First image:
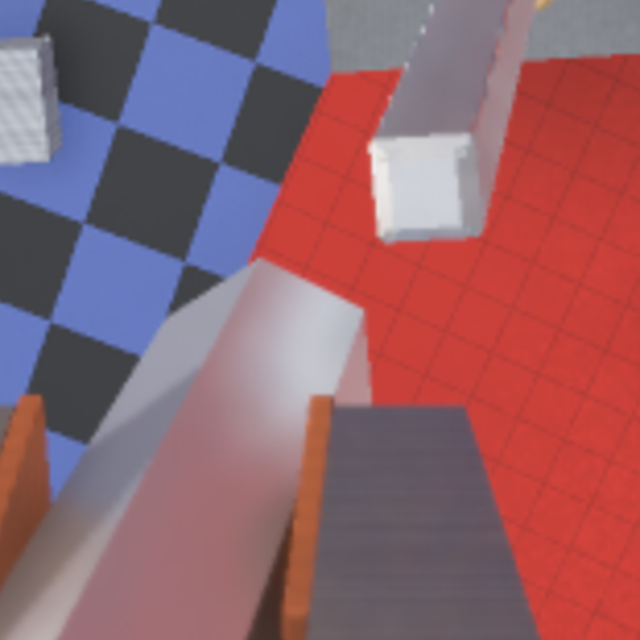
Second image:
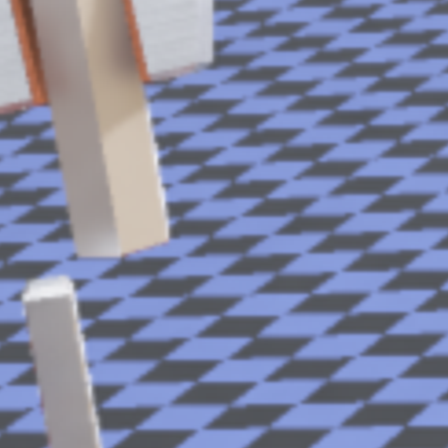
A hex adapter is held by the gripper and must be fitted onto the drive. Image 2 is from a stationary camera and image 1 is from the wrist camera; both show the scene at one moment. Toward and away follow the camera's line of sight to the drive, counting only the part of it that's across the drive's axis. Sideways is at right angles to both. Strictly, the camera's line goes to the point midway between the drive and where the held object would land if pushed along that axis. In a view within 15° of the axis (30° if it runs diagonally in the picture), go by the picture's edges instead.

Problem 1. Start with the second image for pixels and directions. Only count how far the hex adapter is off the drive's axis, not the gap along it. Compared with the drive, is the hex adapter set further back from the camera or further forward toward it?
Further back
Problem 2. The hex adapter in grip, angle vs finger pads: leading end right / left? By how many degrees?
5° left
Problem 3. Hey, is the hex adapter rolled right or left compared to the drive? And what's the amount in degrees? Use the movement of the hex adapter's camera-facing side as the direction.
1° left
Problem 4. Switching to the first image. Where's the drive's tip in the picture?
(424, 194)
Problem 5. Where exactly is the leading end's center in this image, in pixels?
(270, 368)
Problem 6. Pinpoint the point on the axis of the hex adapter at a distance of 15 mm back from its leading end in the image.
(217, 485)
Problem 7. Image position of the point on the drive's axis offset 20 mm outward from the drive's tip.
(381, 324)
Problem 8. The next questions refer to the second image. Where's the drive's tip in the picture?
(45, 282)
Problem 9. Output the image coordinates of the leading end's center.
(123, 243)
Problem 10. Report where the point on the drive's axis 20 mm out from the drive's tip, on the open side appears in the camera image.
(18, 131)
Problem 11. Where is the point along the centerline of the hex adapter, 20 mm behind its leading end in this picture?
(97, 93)
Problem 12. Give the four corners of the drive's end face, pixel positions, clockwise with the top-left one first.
(26, 280), (66, 273), (65, 284), (24, 290)
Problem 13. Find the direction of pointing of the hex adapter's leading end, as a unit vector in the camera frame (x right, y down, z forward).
[0.14, 0.92, 0.37]
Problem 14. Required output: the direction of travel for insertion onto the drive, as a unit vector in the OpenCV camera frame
[0.14, 0.92, 0.37]
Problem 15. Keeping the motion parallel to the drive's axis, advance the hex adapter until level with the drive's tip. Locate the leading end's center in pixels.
(124, 250)
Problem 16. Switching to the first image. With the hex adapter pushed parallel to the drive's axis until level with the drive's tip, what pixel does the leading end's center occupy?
(273, 361)
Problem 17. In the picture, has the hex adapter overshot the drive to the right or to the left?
It has overshot to the left.
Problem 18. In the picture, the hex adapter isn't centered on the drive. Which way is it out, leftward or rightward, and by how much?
Leftward, 4.7 mm
